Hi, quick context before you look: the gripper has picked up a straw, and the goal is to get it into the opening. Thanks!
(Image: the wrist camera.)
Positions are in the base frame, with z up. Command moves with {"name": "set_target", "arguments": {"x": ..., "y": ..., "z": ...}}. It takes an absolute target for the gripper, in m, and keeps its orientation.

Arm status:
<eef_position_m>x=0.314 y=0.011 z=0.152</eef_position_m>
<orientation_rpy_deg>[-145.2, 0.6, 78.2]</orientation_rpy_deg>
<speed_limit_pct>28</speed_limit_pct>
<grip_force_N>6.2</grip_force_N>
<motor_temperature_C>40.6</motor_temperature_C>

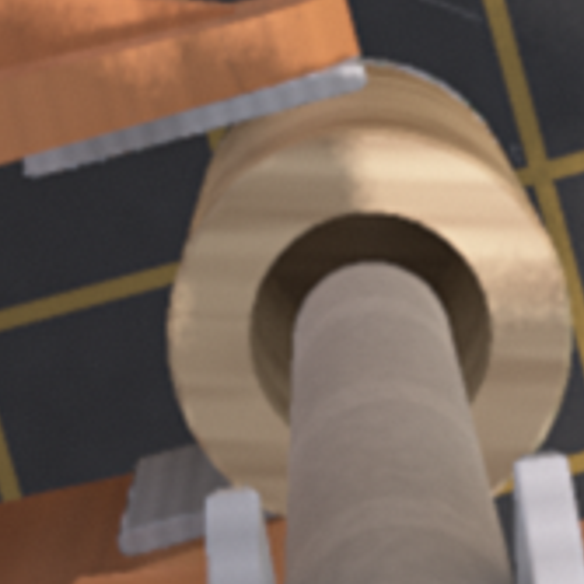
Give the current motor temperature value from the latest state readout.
40.6 C
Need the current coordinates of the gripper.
x=0.314 y=0.011 z=0.152
